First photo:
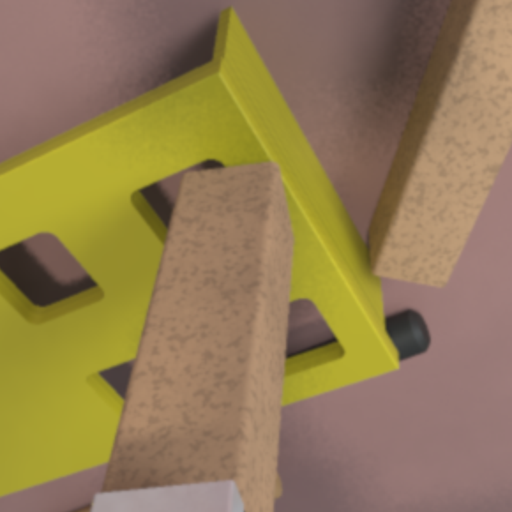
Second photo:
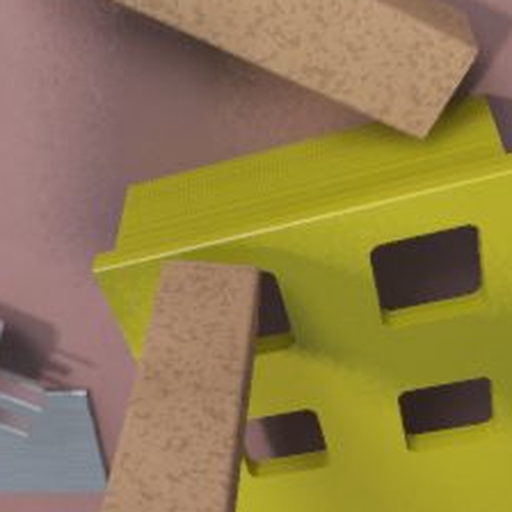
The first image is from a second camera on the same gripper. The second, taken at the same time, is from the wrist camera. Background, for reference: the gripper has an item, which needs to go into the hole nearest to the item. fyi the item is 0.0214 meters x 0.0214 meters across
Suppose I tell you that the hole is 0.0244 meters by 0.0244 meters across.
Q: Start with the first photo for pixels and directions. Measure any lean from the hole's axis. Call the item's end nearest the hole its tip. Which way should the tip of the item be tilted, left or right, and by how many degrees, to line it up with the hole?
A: Left, 2 degrees
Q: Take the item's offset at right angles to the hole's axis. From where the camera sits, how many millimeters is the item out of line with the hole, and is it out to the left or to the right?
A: 9.0 mm, to the right
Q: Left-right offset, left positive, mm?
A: -9.0 mm
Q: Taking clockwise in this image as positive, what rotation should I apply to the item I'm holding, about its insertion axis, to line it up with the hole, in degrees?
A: -17°
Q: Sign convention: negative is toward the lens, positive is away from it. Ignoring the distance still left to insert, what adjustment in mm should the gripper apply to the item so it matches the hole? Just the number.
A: 9.1
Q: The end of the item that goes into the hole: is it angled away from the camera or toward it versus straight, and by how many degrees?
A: Away from the camera, 3°
